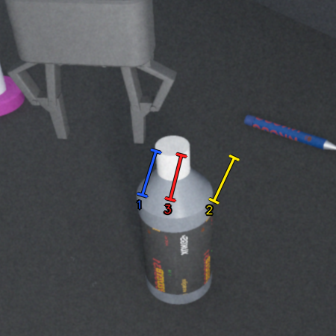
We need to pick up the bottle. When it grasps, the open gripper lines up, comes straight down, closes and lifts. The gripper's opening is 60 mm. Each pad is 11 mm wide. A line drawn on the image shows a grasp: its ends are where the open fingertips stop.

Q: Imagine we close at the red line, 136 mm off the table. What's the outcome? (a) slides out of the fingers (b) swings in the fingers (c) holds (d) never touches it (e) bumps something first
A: c
